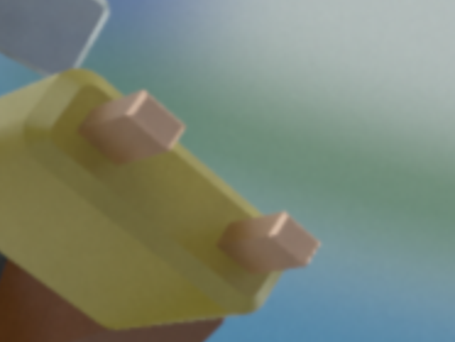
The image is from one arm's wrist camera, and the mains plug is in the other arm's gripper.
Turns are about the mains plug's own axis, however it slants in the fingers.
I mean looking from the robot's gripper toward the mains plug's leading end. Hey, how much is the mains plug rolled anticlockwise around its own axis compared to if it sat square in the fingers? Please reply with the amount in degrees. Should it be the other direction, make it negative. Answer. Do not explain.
14

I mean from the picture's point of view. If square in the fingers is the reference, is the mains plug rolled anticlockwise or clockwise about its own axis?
clockwise

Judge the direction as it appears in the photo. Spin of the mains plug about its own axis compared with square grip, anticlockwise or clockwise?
clockwise

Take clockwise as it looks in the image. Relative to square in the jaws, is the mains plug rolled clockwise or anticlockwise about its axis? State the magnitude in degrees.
14° clockwise
